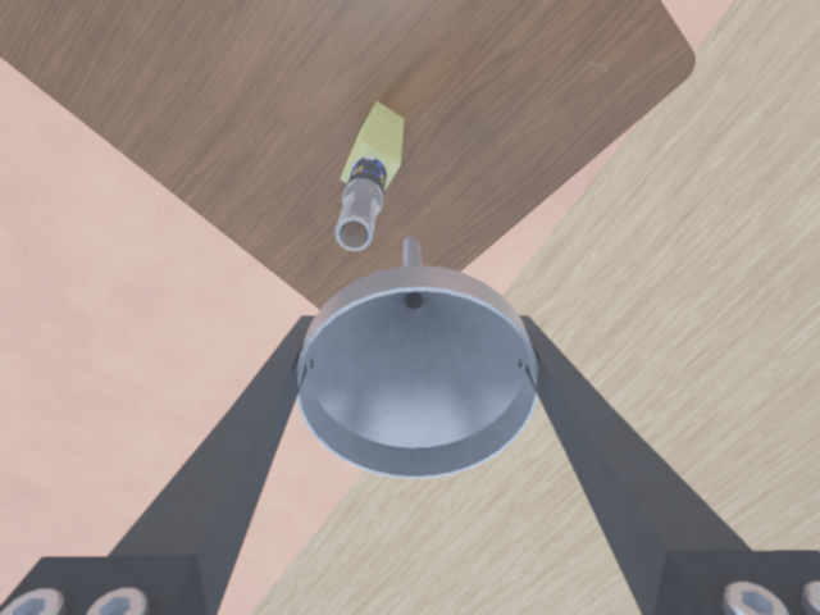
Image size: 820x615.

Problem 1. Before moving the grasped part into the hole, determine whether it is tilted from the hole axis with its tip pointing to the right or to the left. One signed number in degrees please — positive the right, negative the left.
-1
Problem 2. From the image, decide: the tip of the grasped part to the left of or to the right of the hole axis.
Right
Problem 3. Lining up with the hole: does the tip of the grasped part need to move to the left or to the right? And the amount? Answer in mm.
22 mm left
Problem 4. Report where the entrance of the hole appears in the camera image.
(353,234)
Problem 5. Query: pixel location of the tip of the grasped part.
(411,243)
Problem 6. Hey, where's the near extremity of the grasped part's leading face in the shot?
(412,236)
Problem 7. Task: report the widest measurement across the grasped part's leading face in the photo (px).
16
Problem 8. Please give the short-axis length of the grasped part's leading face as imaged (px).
15
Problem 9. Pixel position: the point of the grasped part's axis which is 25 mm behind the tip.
(412,274)
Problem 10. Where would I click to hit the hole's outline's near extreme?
(355,220)
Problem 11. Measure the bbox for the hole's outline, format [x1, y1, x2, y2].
[338, 220, 368, 248]
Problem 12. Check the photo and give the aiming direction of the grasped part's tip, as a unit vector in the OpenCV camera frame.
[-0.01, -0.51, 0.86]
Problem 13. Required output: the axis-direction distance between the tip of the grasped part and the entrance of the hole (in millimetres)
3
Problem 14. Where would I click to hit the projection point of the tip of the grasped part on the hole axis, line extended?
(352,237)
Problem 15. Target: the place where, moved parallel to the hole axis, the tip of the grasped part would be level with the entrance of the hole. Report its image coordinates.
(411,240)
